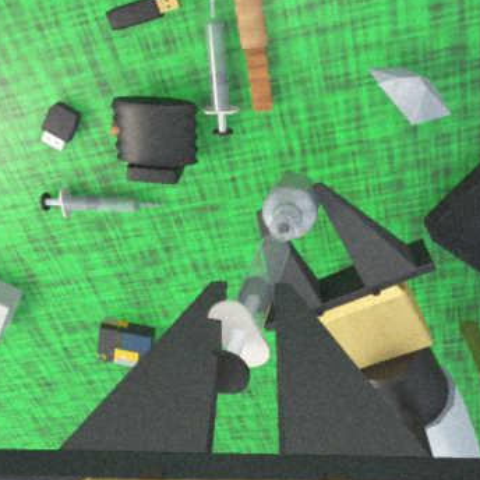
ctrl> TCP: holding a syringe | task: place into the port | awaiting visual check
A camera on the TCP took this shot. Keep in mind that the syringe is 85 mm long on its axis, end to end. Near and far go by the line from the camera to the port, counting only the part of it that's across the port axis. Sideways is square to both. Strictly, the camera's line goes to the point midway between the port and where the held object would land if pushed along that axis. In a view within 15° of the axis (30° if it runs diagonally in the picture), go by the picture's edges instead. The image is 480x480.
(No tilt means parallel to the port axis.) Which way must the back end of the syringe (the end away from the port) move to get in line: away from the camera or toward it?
Toward it

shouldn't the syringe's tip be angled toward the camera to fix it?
no

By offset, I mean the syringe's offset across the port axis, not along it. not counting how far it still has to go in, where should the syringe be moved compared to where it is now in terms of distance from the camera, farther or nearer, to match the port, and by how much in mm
farther, 1.4 mm

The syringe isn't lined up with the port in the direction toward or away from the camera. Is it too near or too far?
Too near

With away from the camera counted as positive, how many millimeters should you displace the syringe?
1.4 mm
